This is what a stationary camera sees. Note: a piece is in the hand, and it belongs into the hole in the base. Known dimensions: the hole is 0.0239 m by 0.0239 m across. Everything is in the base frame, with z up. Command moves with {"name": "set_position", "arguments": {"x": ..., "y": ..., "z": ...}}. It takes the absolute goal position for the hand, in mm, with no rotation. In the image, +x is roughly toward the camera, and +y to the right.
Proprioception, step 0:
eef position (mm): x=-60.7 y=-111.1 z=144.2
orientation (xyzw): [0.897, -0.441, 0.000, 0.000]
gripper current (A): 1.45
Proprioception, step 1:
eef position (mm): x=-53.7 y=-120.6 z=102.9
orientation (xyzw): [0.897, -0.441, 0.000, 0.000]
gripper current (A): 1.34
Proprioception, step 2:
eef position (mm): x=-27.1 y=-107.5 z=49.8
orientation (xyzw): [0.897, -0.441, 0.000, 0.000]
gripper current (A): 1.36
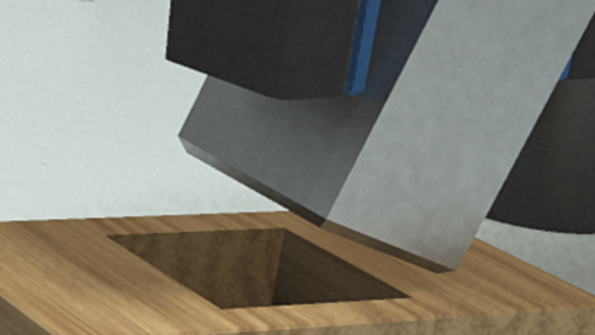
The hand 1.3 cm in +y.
{"name": "set_position", "arguments": {"x": -27.1, "y": -94.5, "z": 49.8}}
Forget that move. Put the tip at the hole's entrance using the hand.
{"name": "set_position", "arguments": {"x": -24.2, "y": -113.0, "z": 44.1}}
